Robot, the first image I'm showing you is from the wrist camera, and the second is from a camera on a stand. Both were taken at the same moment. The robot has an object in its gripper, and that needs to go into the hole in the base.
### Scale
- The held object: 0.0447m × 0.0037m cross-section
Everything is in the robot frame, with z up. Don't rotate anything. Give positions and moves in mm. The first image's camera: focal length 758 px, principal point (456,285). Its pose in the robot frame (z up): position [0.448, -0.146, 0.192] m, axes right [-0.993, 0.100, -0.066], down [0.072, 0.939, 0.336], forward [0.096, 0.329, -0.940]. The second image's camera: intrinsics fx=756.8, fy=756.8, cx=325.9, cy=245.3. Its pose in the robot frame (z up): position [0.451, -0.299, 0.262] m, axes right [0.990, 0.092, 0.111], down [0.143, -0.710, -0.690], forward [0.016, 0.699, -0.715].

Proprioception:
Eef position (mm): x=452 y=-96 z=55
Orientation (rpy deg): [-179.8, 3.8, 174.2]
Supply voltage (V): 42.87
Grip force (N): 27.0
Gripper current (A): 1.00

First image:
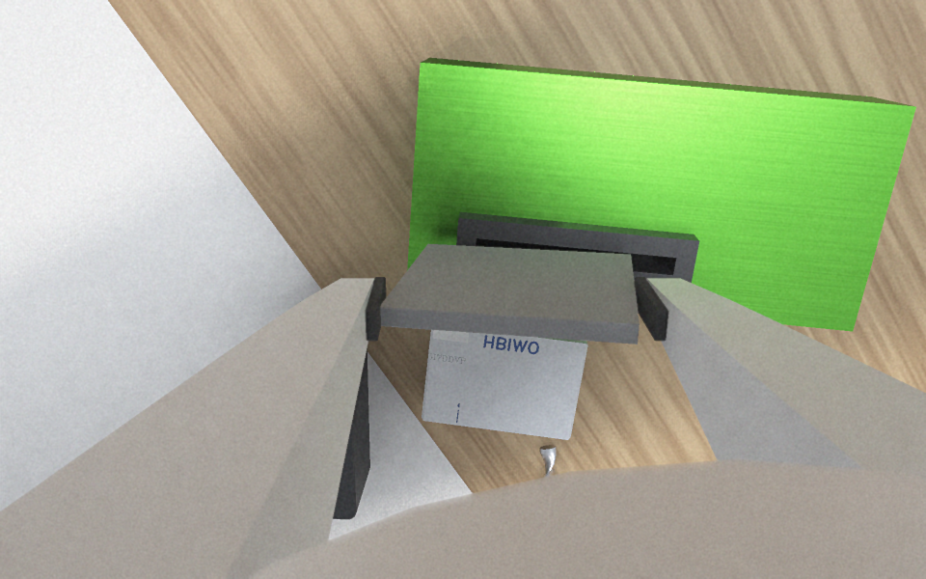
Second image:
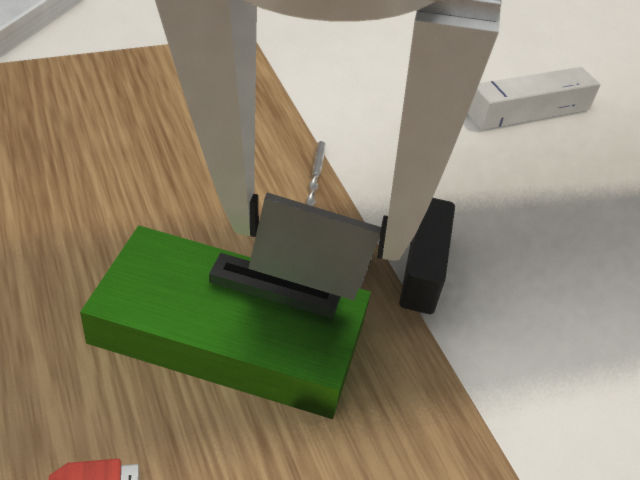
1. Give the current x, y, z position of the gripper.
x=452 y=-96 z=55
